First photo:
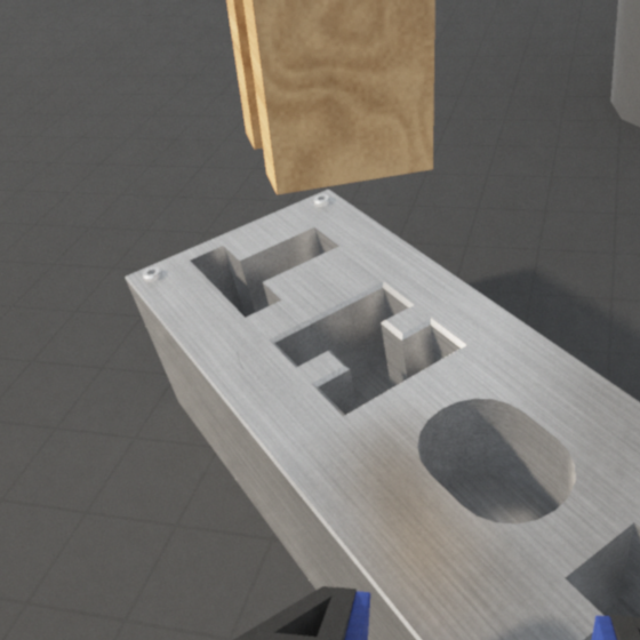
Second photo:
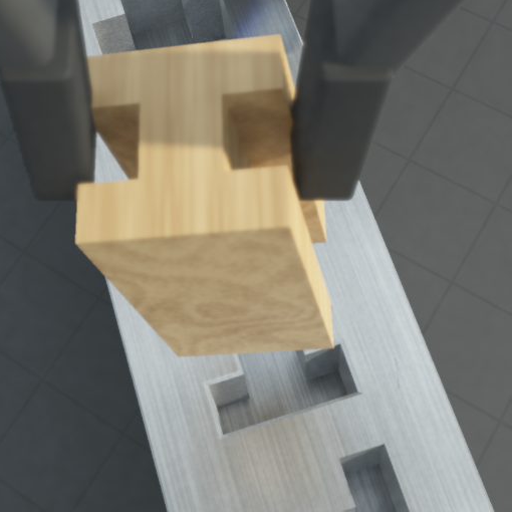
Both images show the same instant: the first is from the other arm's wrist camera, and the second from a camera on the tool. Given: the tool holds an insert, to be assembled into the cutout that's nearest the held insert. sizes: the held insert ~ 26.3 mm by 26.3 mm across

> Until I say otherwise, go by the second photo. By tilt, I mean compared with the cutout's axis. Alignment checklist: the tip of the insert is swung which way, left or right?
right
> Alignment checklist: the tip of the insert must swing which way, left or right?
left
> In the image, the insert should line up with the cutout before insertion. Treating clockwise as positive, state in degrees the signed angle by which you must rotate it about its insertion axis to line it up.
-16°
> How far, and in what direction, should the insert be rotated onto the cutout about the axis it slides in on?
16 degrees counterclockwise
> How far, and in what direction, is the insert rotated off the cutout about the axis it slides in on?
16 degrees clockwise
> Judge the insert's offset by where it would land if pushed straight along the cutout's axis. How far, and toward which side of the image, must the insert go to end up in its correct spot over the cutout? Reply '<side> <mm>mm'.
right 0.9mm
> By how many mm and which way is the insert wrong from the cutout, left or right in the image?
0.9 mm left
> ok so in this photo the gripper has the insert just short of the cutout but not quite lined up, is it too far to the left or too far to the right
too far to the left
